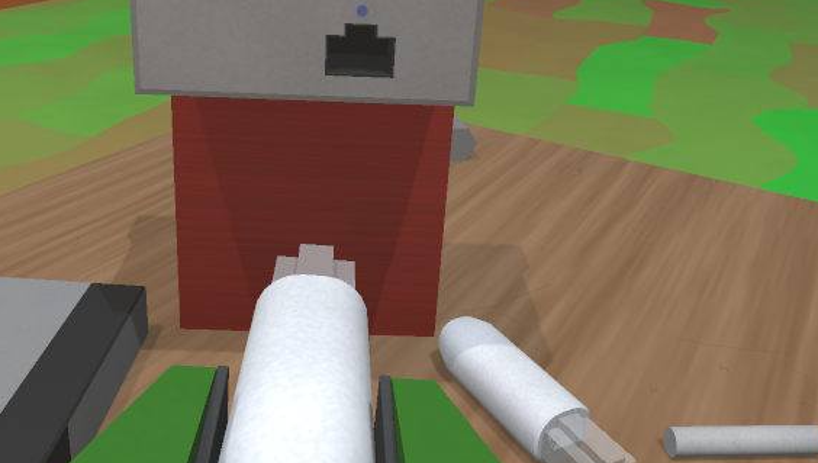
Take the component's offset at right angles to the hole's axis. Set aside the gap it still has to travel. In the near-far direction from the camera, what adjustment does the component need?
Move it nearer the camera.

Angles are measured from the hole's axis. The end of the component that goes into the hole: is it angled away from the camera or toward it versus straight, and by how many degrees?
Away from the camera, 6°

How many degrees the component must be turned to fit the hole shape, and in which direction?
2° counterclockwise

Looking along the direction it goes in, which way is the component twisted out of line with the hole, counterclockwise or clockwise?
It's twisted 2° clockwise out of line.

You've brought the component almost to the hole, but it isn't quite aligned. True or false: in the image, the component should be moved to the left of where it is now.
False

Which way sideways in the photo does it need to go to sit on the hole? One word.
right
